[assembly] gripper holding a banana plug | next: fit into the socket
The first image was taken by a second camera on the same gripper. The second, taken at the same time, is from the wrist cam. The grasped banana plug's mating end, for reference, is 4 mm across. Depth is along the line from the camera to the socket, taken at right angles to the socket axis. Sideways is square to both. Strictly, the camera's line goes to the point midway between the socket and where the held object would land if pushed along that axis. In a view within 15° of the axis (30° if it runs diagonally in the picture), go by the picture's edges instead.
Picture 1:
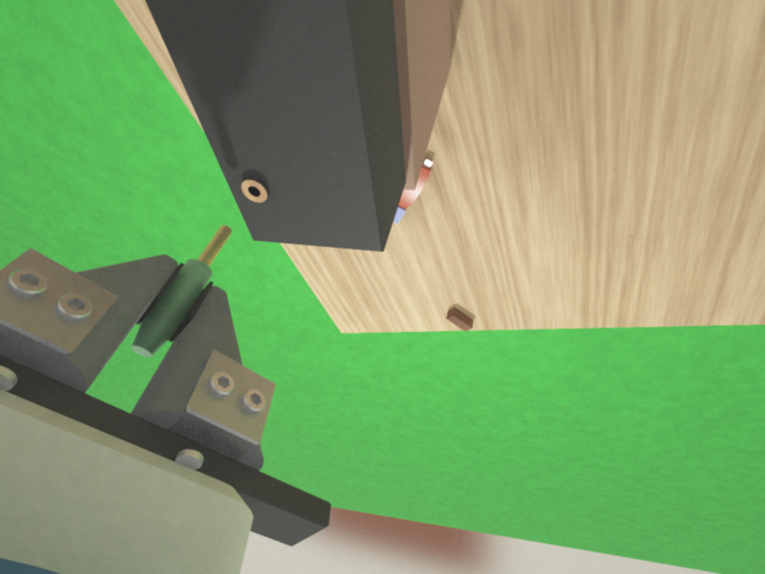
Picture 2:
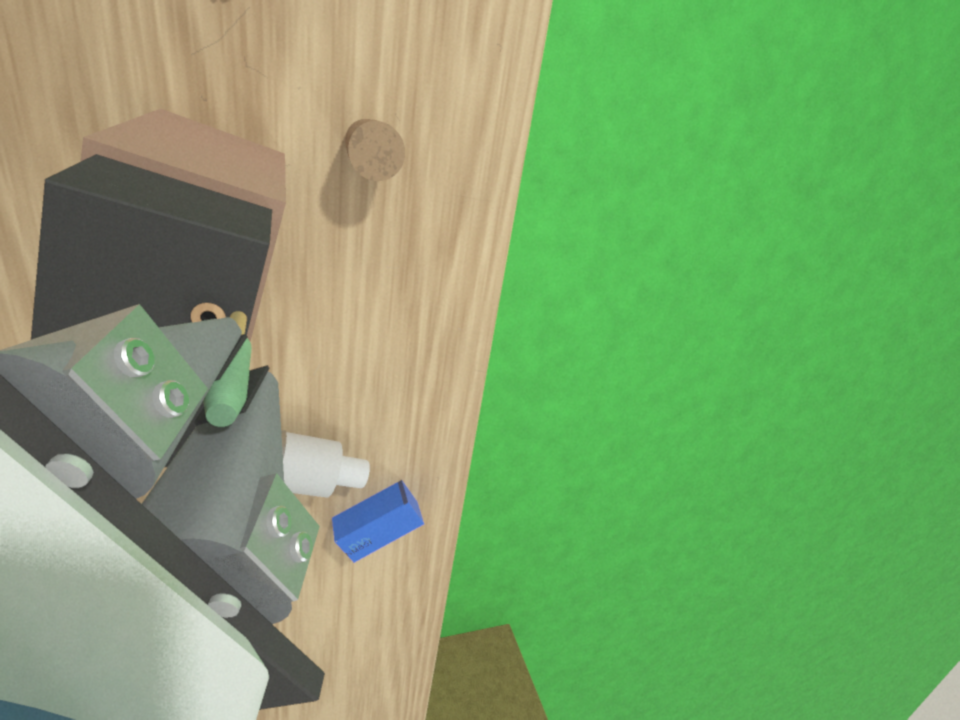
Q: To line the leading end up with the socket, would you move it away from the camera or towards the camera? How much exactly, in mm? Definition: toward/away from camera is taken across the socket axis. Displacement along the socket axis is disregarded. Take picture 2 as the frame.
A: 7.0 mm away

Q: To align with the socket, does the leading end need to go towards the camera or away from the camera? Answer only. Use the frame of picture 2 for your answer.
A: Away

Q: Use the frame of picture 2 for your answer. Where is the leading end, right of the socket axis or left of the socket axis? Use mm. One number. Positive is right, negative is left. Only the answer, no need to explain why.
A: 7.3

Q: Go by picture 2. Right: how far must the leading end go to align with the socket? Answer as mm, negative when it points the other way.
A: -7.3
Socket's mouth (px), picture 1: (254, 191)
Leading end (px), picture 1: (226, 228)
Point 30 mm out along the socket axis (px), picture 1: (209, 256)
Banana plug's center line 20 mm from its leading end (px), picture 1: (195, 273)
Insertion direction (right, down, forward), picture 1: [0.22, -0.75, 0.63]
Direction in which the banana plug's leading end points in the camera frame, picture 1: [0.22, -0.75, 0.63]
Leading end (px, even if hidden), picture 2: (238, 317)
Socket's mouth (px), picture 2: (208, 317)
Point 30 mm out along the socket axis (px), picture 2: (193, 368)
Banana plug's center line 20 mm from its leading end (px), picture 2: (232, 351)
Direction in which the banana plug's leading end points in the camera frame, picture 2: [-0.31, -0.47, 0.83]
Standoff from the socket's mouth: 11.0 mm
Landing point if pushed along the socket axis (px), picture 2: (241, 301)
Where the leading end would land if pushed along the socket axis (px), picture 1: (241, 207)
